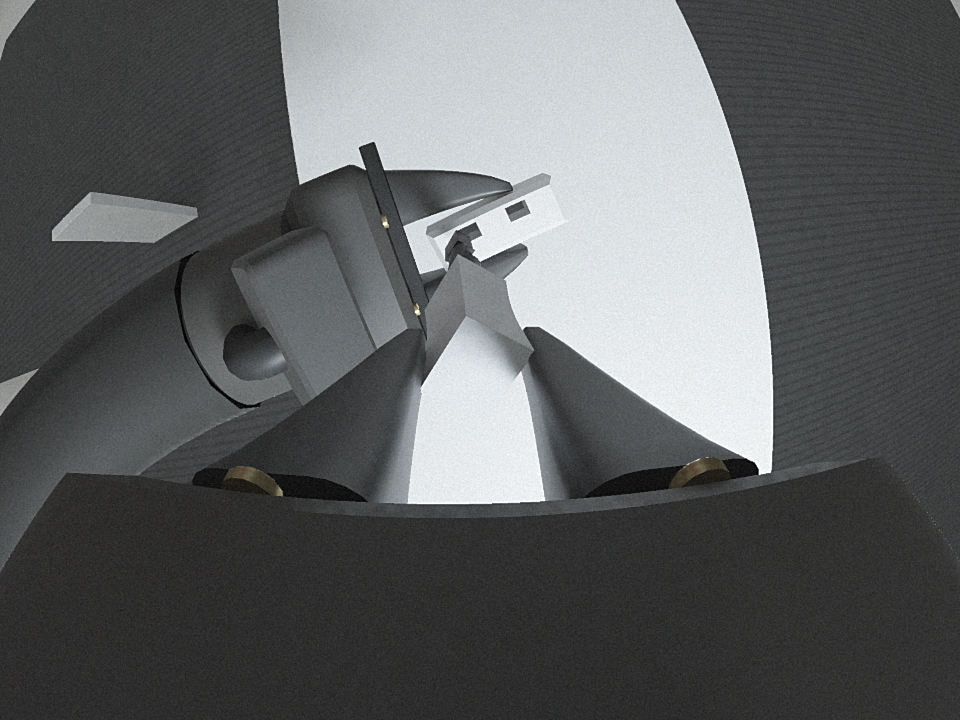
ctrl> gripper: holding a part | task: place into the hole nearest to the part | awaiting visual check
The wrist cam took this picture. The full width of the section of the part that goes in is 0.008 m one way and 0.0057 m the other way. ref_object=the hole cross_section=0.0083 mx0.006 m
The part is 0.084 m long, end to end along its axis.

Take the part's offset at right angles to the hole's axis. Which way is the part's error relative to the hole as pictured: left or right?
Left
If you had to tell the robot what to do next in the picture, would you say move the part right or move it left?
I'd say move it right.
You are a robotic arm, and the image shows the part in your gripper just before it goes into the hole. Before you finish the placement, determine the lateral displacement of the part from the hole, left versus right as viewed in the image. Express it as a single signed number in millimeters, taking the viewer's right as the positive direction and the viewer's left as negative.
-4.8 mm
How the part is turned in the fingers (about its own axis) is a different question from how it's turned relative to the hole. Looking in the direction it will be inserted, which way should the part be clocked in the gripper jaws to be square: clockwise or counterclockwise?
Counterclockwise
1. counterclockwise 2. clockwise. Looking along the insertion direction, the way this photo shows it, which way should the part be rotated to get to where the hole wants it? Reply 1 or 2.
2
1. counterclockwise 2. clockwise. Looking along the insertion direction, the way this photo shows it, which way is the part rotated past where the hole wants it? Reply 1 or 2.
1
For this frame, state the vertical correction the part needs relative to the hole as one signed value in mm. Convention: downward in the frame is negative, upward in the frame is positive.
+1.3 mm
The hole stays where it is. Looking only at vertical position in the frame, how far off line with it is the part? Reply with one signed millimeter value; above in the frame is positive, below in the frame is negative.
-1.3 mm
